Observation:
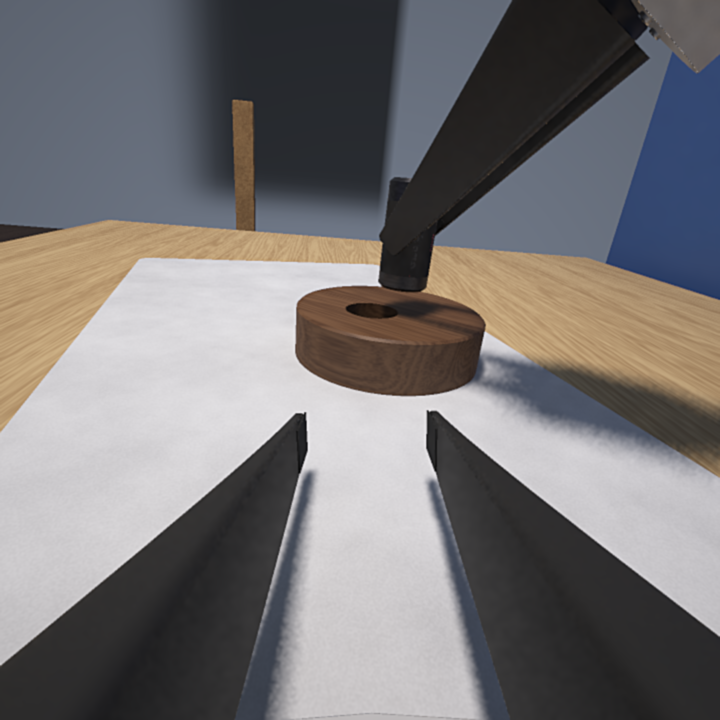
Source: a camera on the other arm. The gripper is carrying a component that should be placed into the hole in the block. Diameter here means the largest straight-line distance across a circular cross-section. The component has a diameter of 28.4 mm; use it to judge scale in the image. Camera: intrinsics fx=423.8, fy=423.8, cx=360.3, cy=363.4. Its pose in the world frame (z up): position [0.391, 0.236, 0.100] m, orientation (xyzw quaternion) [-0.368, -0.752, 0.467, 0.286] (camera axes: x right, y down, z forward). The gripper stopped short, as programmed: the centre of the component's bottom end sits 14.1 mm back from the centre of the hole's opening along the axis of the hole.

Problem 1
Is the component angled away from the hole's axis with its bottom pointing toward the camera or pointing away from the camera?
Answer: toward

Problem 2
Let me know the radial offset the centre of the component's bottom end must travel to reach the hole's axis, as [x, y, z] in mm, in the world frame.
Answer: [12.1, -11.2, 0.0]

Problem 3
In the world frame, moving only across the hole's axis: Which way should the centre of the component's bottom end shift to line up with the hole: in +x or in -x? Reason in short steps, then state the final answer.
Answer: Move right ≈ -15.8 mm, along [-0.50, 0.87, 0.00]
Move away from the camera ≈ -5.0 mm, along [-0.87, -0.50, 0.00]
x: -15.8 × -0.5 + -5.0 × -0.87 = 12.2 mm
=> +x

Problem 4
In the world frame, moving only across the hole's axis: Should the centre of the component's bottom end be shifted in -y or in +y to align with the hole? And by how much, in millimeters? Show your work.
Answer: Move right ≈ -15.8 mm, along [-0.50, 0.87, 0.00]
Move away from the camera ≈ -5.0 mm, along [-0.87, -0.50, 0.00]
y: -15.8 × 0.87 + -5.0 × -0.5 = -11.2 mm
=> -y, 11.2 mm

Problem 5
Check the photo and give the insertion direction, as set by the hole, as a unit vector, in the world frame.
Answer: [0.00, 0.00, -1.00]

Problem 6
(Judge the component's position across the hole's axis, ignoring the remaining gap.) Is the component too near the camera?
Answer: No
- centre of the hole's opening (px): (372, 310)
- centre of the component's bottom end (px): (401, 287)
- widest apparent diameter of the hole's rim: 53 px
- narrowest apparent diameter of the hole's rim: 15 px
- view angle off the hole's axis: 74 degrees
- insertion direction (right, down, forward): [-0.09, 0.91, 0.40]
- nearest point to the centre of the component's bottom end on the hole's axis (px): (374, 286)
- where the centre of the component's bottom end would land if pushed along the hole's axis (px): (398, 310)
